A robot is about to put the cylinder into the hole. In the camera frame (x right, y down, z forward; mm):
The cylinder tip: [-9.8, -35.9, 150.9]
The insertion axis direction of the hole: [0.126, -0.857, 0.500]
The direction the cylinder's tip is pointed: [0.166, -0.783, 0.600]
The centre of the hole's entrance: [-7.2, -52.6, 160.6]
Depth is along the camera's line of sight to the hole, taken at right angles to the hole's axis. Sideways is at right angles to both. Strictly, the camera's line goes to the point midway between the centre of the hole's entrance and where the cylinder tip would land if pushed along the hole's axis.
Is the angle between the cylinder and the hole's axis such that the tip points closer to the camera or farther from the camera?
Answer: Farther
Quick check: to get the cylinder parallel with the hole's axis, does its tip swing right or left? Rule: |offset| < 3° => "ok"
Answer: Left
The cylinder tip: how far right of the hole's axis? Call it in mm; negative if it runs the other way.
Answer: -0.1
